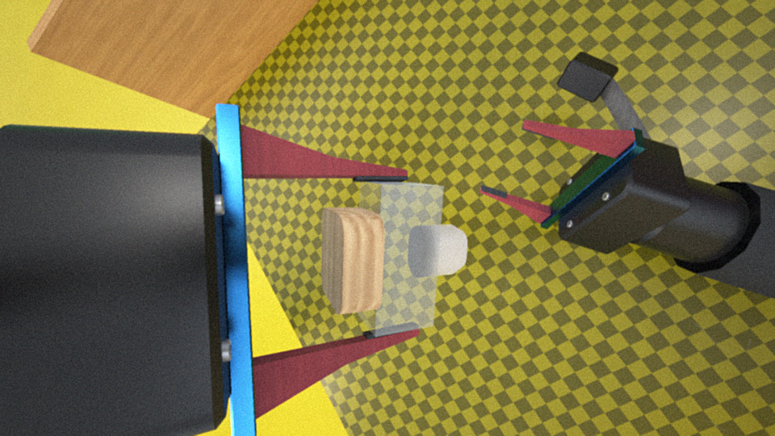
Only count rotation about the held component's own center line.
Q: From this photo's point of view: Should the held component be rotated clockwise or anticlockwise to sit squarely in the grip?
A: Anticlockwise

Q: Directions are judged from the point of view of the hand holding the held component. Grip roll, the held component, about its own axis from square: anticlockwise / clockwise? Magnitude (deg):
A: Clockwise, 13 degrees
